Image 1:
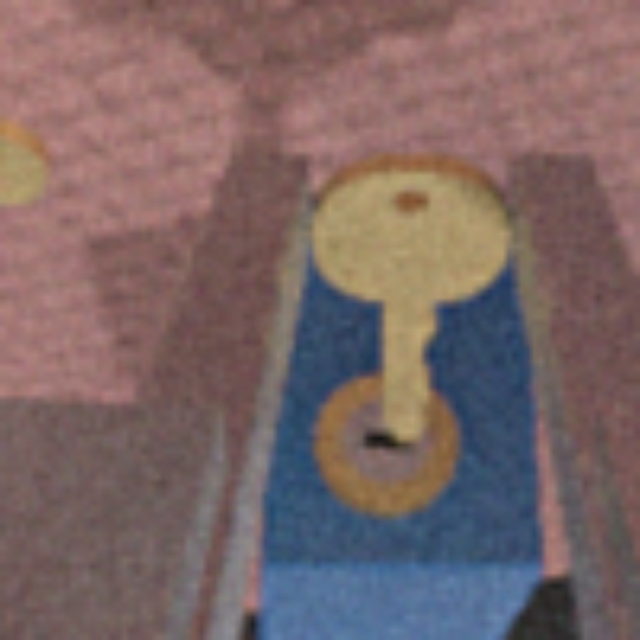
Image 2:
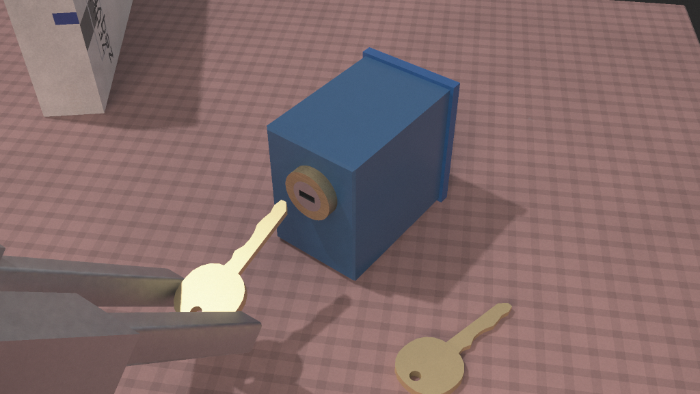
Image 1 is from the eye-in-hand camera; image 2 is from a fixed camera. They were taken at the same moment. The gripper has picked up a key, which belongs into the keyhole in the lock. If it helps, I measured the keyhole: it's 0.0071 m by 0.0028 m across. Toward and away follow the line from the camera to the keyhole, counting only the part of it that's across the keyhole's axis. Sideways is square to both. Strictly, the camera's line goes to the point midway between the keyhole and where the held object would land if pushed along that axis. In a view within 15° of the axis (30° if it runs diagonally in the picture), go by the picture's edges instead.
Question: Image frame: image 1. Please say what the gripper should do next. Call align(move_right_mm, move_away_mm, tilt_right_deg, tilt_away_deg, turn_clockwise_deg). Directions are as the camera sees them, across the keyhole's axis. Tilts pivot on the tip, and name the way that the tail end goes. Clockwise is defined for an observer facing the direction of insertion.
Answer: align(-3.0, 1.7, 6, -14, -1)
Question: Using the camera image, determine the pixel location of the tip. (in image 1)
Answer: [410, 434]
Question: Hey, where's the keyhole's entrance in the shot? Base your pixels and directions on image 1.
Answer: [387, 440]
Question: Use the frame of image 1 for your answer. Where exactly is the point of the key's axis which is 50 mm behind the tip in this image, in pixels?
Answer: [410, 177]
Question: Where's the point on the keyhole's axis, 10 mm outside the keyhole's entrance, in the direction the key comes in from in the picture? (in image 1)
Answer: [391, 416]
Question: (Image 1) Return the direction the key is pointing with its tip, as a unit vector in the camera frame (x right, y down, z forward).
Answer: [0.00, 0.77, 0.64]
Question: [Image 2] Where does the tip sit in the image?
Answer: [284, 202]
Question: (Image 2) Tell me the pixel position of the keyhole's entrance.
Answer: [306, 196]
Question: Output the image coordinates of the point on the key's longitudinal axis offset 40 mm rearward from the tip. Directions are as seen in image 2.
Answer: [212, 294]
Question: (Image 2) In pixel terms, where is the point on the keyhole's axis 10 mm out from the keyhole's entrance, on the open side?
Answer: [288, 212]
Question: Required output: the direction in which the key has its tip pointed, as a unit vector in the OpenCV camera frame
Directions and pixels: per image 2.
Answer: [0.54, -0.73, 0.41]
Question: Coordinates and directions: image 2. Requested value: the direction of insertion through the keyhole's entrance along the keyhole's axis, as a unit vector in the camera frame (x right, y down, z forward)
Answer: [0.61, -0.53, 0.59]
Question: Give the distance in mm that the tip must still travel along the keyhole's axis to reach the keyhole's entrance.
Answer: 9 mm
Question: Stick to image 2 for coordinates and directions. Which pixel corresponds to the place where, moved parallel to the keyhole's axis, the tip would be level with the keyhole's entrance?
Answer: [301, 188]
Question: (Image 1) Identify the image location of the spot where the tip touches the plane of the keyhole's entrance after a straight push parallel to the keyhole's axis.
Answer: [405, 455]
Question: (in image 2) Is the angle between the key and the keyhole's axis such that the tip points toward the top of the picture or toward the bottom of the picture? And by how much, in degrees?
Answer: Up, 12 degrees
